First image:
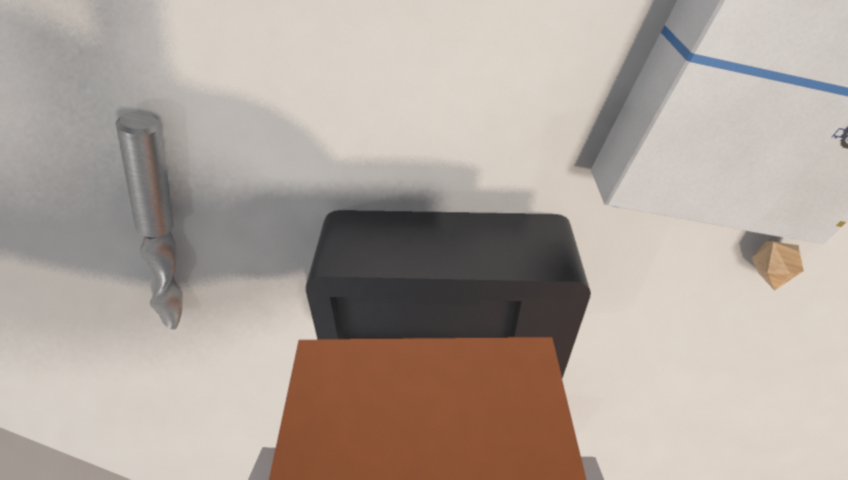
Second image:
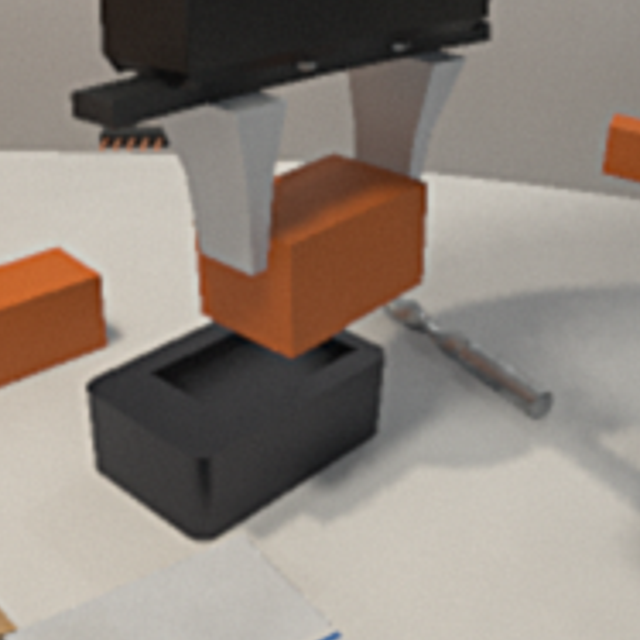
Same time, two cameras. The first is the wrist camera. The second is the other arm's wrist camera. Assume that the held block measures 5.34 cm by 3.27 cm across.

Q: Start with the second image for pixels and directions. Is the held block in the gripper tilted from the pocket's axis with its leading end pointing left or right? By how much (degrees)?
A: right, 2.3°

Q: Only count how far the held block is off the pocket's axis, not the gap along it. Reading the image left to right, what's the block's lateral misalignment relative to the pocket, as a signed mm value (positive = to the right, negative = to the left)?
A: +16.2 mm

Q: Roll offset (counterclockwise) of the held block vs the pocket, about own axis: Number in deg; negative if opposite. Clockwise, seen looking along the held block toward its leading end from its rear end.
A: 0.0

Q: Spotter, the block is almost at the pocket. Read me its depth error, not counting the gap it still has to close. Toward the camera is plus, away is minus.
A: +16.0 mm
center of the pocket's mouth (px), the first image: [425, 335]
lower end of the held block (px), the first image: [425, 379]
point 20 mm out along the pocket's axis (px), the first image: [423, 393]
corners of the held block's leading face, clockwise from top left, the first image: [298, 339], [552, 337], [529, 412], [320, 415]
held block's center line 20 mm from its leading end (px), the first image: [426, 467]
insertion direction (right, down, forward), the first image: [0.03, -0.67, 0.74]
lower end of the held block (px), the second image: [315, 298]
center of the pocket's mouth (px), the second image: [256, 360]
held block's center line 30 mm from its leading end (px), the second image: [314, 194]
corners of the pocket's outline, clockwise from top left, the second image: [149, 373], [278, 310], [358, 349], [230, 420]
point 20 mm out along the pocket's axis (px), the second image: [256, 300]
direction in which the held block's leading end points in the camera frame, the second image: [0.06, 0.78, 0.62]
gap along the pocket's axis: 29.8 mm
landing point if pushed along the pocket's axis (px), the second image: [310, 391]
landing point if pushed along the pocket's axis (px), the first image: [428, 285]

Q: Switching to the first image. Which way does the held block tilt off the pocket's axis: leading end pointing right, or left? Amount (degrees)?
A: left, 2.3°

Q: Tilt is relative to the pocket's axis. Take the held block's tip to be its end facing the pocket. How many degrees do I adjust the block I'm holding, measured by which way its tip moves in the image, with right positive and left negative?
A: 2.3°

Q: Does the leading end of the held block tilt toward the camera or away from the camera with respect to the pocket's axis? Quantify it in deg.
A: toward, 1.0°
